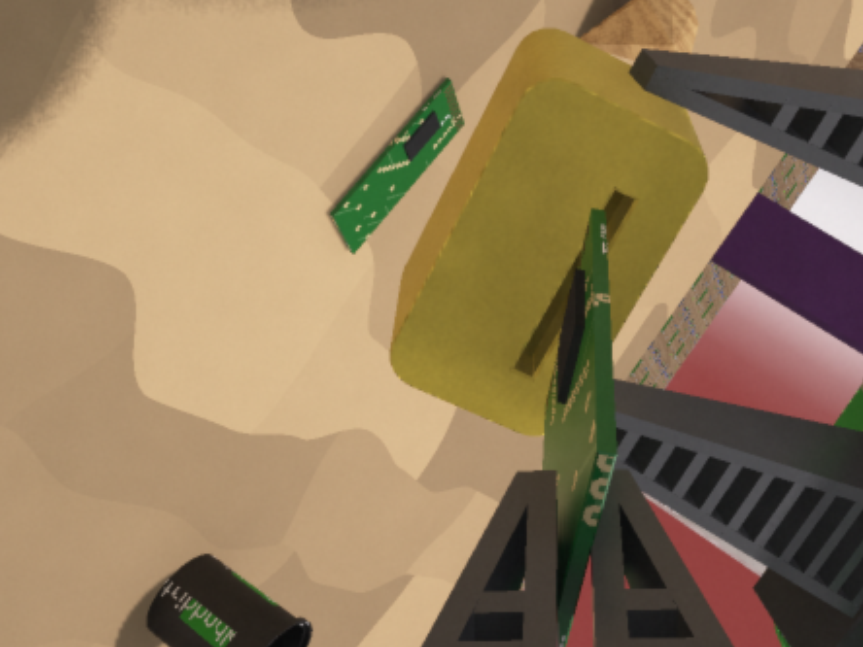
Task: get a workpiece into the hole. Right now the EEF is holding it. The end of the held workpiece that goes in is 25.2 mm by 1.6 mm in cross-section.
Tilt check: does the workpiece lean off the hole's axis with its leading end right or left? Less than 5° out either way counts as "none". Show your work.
Leading end at [574, 309]
50 mm back along its center line: [572, 547]
If it were straight, that would be at [602, 559]
The difference has a component of 28.2 px left
At about 11.9 px/mm, that's 28.2 / 11.9 = 2.4 mm
Its rear end leans asin(2.4 / 50) = 3° that way, so its leading end points right
Final answer: none
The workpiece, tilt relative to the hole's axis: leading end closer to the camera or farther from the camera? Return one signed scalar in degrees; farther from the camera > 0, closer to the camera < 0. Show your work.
If it were straight, the workpiece would be seen about 25° from end-on
It's seen about 23° from end-on
Its rear end leans 25 - 23 = 2° closer to the camera, so its leading end points farther from the camera
Final answer: 2
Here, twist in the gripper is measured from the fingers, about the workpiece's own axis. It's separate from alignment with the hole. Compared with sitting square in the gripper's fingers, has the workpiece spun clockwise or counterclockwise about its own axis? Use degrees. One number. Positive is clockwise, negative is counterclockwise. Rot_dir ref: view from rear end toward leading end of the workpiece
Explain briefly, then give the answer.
Across its leading end, its midline runs from [567, 308] to [581, 311]
Square in the fingers, that would run from [567, 309] to [581, 309]
So it's rolled about 13° clockwise
Final answer: 13
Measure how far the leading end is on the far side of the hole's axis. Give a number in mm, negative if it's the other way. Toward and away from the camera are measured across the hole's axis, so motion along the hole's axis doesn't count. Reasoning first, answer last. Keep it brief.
Leading end at [574, 309], hole at [572, 287]
Gap along the axis ≈ 7.0 mm
Pushed straight in, it lands at [571, 285]
Its miss has a component of 2.8 px closer to the camera
Scale that way ≈ 7.61 px/mm
Offset = 2.8 / 7.61 = 0.4 mm
Final answer: -0.4
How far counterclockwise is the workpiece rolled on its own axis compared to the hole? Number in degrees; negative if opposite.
16
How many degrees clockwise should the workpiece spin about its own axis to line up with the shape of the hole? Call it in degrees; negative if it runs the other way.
16
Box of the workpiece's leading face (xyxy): [545, 207, 605, 405]
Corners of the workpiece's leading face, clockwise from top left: [591, 207], [605, 210], [558, 405], [545, 402]
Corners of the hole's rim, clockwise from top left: [615, 190], [635, 200], [532, 378], [513, 370]
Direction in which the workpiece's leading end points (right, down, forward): [0.01, -0.45, 0.89]
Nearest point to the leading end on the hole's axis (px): [575, 312]
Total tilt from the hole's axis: 3°
